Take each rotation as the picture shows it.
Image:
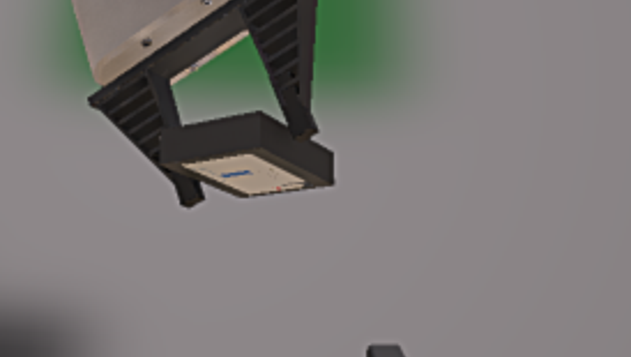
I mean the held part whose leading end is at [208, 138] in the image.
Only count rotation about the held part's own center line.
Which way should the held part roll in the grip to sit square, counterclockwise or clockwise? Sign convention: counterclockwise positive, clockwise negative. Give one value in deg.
+21
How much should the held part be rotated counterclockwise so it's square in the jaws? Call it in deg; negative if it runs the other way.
+21
